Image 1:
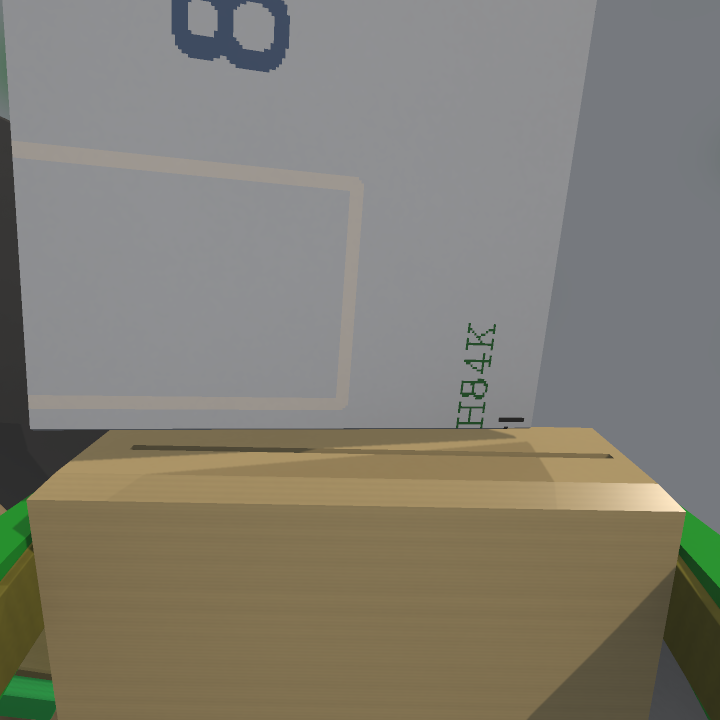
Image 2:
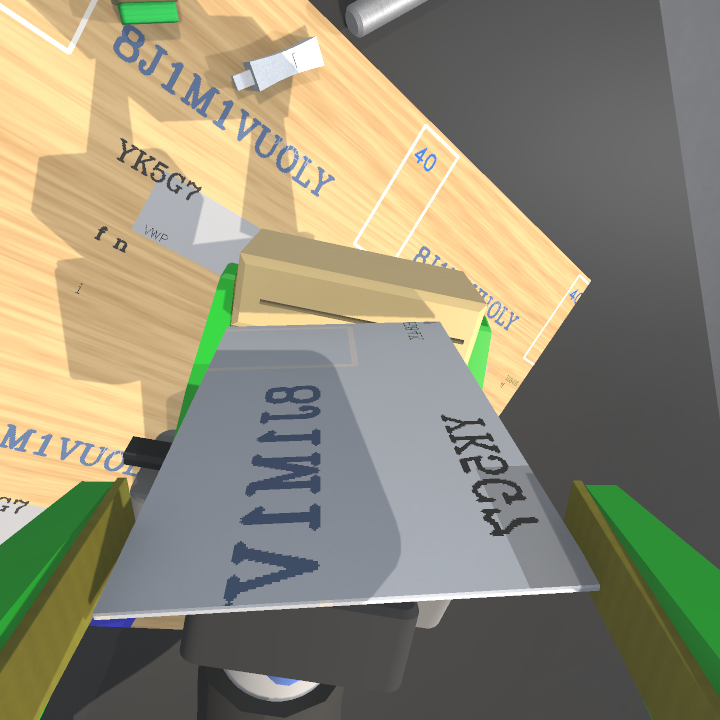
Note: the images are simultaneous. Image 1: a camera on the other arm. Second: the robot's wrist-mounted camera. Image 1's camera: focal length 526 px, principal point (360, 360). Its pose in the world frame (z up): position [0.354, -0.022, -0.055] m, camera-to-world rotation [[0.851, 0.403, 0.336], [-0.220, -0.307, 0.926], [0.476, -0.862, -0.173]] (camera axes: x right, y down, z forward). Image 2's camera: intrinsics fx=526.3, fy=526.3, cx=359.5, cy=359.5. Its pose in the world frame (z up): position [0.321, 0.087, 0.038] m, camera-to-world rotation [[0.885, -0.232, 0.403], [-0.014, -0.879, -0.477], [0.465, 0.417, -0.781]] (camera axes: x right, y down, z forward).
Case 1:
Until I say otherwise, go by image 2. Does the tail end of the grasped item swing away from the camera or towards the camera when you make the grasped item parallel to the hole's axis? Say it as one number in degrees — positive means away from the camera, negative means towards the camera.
+0.4

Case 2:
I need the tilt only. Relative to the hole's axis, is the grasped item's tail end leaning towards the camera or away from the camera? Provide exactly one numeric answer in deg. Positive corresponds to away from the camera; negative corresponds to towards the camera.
-0.4

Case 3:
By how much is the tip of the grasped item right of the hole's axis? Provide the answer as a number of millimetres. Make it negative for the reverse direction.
-7.4

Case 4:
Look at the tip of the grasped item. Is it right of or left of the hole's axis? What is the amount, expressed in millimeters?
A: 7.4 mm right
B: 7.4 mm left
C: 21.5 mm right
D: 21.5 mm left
B

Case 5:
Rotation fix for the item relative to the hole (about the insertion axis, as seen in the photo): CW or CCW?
CW

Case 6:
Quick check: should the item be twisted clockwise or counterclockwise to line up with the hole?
clockwise

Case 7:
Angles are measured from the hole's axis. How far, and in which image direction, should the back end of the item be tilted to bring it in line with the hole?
3.4° to the left

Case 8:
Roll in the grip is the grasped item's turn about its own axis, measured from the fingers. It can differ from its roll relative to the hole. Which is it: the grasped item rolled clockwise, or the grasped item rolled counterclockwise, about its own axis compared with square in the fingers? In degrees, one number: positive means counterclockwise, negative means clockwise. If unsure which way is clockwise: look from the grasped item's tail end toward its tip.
+1.0
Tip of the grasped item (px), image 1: (306, 428)
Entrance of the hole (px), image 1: (371, 451)
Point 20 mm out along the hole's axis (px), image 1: (376, 273)
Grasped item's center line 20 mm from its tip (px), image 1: (316, 242)
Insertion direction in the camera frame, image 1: [-0.02, 0.97, 0.23]
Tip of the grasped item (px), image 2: (334, 325)
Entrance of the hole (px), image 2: (363, 322)
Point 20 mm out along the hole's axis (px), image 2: (364, 352)
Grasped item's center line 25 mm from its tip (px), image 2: (337, 365)
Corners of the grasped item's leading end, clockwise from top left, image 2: (233, 326), (434, 321), (434, 324), (233, 329)
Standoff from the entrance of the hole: 3.1 mm
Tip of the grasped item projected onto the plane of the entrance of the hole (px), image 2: (335, 321)
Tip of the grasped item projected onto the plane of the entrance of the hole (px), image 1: (306, 455)

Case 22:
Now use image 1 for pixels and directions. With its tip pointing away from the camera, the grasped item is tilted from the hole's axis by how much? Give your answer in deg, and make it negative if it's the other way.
-0.9

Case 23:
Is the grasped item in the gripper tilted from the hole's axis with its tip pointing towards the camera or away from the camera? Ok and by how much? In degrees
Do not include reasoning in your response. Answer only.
0.9 degrees towards
